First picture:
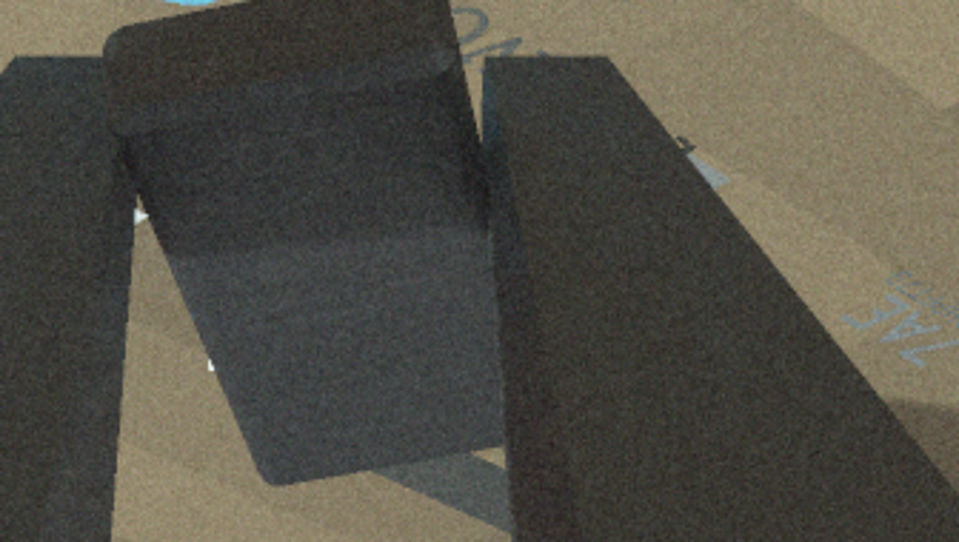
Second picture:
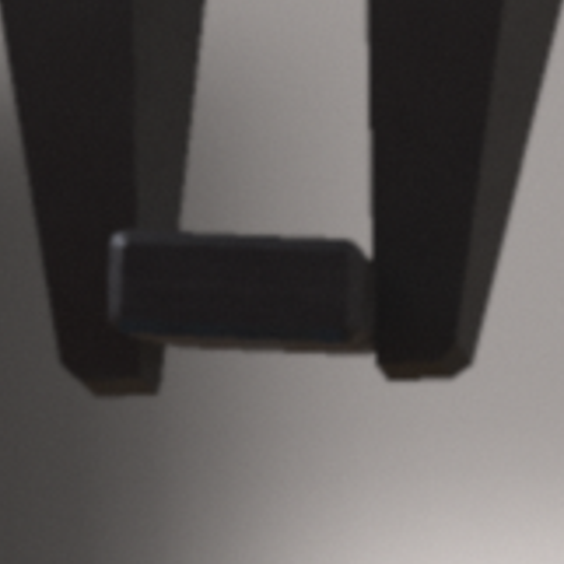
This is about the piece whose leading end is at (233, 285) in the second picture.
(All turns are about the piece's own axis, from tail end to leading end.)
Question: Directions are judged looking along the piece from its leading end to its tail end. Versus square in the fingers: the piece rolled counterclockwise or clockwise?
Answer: clockwise

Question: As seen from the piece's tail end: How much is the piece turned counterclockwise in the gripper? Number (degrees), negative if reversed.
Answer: 5
